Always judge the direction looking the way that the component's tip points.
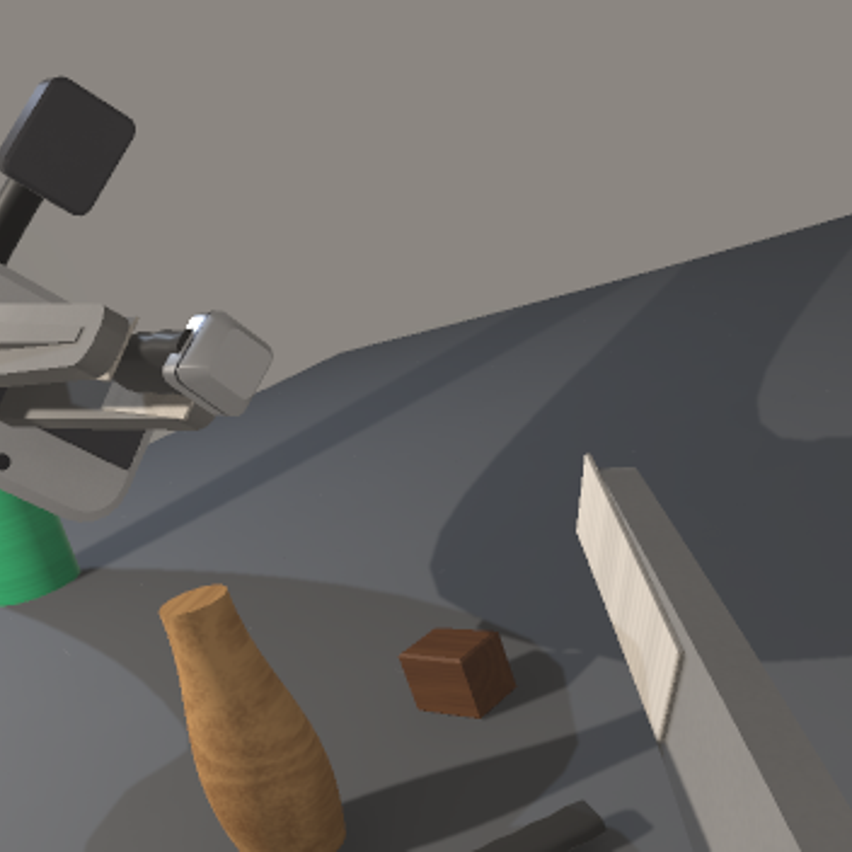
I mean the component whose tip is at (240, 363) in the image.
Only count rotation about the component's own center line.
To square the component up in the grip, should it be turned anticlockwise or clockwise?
clockwise
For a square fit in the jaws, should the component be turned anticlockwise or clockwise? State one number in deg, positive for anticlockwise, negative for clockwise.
-7.1
